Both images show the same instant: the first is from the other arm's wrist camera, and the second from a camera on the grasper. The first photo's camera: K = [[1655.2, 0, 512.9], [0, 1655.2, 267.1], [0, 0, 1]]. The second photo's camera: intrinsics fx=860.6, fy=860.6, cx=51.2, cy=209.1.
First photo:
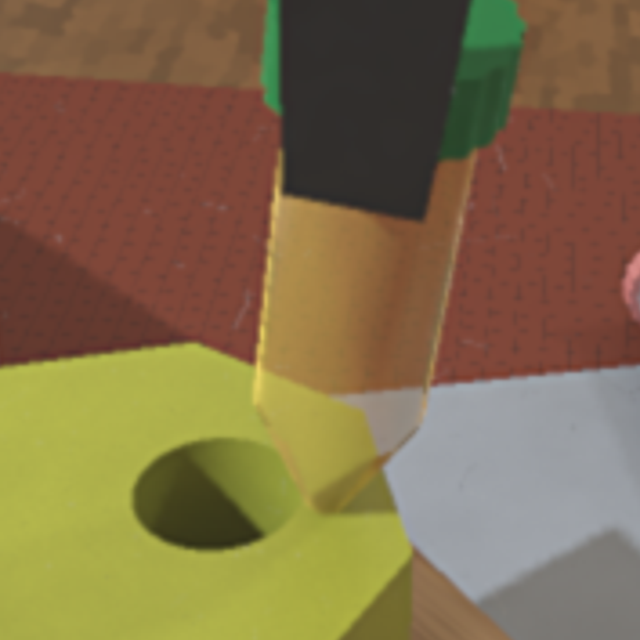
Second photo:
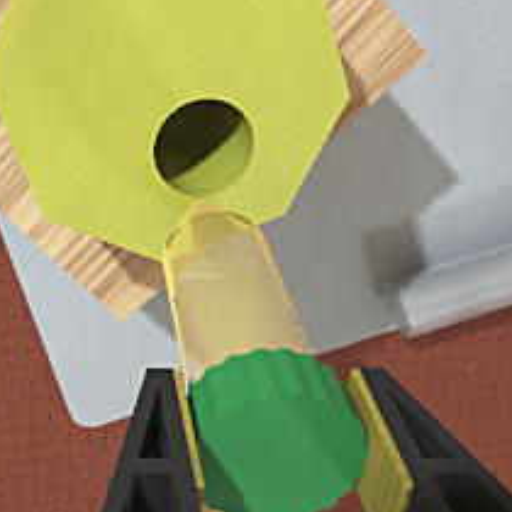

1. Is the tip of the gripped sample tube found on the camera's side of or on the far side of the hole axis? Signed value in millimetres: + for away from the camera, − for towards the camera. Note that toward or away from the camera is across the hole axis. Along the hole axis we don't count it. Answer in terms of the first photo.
-3.8
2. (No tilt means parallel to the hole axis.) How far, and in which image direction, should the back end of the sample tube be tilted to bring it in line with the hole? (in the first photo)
6.0° to the left
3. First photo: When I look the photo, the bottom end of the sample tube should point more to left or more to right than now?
right
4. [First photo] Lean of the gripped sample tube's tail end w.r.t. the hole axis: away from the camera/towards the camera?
Towards
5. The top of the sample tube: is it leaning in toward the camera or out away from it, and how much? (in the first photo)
In toward the camera, 6.9 degrees
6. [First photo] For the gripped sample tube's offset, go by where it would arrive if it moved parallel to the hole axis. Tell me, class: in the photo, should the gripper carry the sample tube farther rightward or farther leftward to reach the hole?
It should carry it farther leftward.
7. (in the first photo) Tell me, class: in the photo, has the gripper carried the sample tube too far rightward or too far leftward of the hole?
It has carried it too far rightward.
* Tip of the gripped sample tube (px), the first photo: [325, 499]
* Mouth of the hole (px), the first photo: [217, 492]
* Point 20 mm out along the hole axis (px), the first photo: [211, 389]
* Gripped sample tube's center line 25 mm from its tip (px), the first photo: [342, 383]
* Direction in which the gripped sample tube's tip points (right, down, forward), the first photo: [-0.17, 0.75, 0.63]
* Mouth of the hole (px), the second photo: [204, 148]
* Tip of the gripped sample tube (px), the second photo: [200, 210]
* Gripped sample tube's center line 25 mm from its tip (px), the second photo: [216, 263]
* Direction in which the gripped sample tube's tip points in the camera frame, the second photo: [0.00, -0.49, 0.87]
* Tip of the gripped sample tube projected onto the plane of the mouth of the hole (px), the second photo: [199, 209]
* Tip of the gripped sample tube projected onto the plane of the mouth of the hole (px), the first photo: [325, 502]
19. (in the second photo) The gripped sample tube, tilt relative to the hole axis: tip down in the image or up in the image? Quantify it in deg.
7.4° up
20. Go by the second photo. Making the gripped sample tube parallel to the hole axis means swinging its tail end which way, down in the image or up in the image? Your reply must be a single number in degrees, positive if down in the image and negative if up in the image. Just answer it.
-7.4
